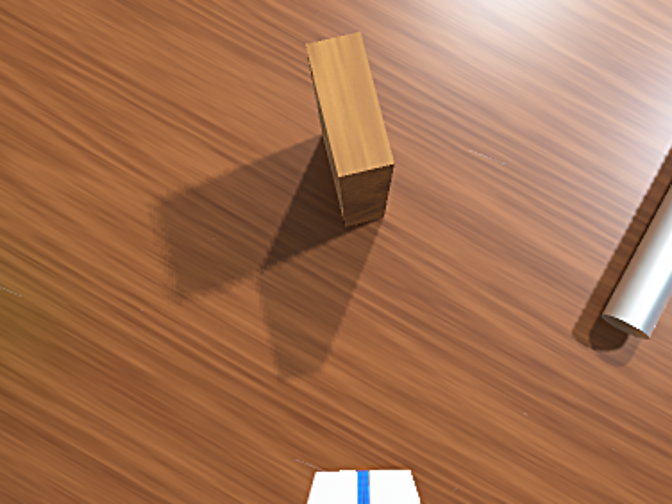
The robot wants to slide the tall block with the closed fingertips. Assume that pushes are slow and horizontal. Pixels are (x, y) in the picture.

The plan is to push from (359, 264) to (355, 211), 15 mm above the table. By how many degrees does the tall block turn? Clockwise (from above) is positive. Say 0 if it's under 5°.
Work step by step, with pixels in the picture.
In the picture, it goes mostly up.
The center of mass is at (351, 145). Projected to the push's height, it's at (352, 166).
The push's line passes through the center of mass.
Pushing up, through the center of mass, slides it with almost no turn.
Answer: 0
